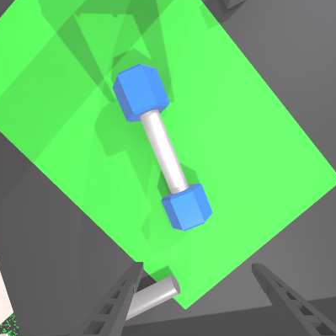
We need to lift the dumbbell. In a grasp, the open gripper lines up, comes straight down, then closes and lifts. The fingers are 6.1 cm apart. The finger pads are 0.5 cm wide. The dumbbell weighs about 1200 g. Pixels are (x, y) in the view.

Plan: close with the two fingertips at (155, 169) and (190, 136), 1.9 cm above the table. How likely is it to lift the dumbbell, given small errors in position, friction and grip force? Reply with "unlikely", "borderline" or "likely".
borderline
